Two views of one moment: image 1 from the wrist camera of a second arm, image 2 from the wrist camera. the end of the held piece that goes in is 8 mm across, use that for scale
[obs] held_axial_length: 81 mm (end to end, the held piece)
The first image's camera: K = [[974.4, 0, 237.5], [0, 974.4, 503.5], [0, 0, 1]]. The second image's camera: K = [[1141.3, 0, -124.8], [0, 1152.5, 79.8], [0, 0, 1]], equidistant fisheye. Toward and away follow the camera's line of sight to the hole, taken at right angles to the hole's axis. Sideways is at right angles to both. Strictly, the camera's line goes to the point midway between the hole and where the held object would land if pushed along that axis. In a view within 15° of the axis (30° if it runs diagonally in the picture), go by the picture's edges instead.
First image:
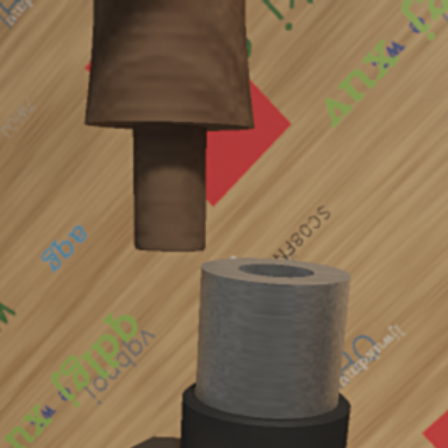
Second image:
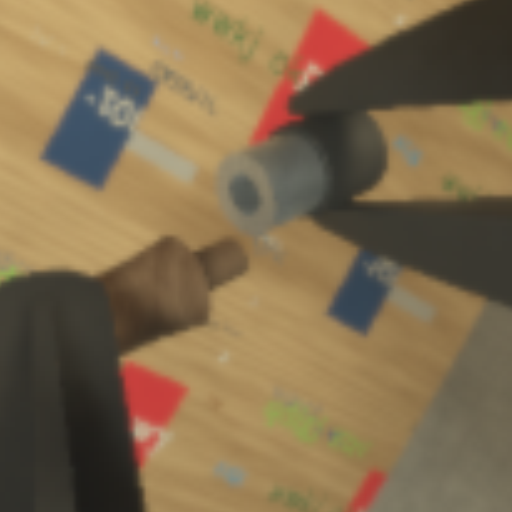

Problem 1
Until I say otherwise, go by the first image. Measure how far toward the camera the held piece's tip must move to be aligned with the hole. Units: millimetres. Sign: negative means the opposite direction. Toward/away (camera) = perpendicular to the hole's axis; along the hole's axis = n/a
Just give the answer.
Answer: 6.5

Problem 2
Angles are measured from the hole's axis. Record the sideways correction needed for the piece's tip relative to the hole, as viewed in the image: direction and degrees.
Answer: Left, 2°

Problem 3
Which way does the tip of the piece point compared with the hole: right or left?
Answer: Right

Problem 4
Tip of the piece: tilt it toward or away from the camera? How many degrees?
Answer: Away, 5°

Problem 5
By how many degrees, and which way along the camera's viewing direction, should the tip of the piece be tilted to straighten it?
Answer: 5° away from the camera
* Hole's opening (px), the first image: (275, 270)
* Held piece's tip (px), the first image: (170, 249)
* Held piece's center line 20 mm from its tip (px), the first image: (169, 54)
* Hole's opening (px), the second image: (244, 194)
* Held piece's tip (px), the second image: (235, 255)
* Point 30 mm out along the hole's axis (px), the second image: (120, 246)
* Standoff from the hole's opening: 0.5 mm
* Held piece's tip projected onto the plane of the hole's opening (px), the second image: (237, 254)
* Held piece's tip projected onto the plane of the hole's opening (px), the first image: (169, 254)

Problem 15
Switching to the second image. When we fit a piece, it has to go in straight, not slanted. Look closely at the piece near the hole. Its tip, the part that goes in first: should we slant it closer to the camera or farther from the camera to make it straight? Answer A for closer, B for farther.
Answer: B
